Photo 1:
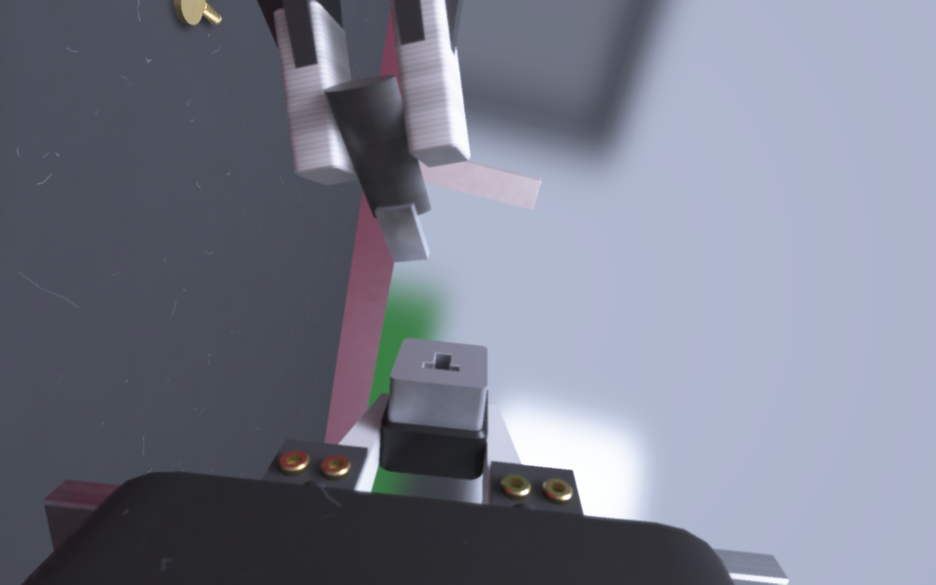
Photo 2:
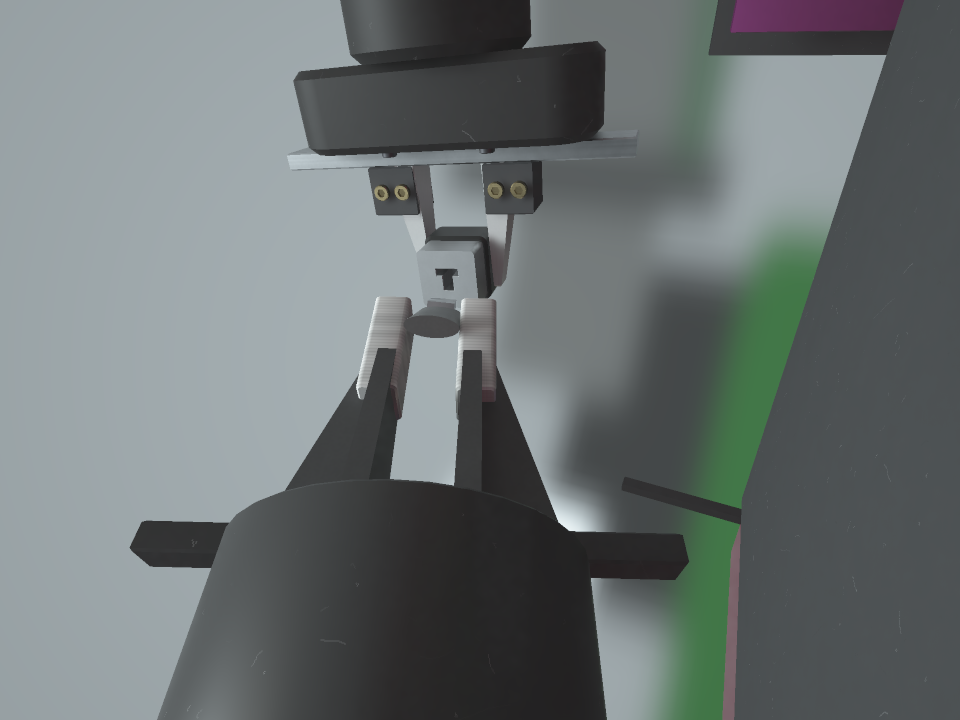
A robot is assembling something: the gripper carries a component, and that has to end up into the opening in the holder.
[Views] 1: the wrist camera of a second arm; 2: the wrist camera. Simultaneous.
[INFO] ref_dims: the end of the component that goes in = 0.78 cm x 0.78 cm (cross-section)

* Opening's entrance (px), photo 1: (442, 360)
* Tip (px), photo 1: (414, 251)
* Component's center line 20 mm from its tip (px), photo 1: (387, 167)
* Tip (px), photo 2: (443, 311)
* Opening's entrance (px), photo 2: (447, 280)
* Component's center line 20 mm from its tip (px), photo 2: (437, 318)
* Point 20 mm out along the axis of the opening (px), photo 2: (427, 303)
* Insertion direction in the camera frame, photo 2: [0.29, -0.51, 0.81]
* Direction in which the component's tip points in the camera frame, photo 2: [0.01, -0.20, 0.98]
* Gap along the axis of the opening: 26.4 mm
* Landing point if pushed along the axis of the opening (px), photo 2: (469, 278)
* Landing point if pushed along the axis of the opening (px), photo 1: (407, 358)

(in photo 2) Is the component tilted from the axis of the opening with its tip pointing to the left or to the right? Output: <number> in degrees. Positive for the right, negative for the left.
-15

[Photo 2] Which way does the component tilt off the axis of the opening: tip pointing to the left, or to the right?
Left

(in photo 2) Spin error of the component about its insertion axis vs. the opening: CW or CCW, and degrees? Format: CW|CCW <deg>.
CW 8

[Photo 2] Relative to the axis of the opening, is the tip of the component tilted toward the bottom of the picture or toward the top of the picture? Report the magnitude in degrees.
Down, 21 degrees

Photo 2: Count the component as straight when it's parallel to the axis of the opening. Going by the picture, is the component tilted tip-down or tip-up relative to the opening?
tip-down

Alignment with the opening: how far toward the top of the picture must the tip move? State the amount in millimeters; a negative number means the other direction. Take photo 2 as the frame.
-1.5

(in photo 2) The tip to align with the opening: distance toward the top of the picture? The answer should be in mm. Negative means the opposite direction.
-1.5

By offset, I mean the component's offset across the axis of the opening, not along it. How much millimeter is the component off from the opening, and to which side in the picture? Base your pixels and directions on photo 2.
8.1 mm to the right

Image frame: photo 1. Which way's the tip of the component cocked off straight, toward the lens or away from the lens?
Away

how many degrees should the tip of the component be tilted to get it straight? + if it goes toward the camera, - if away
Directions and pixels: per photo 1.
+19°
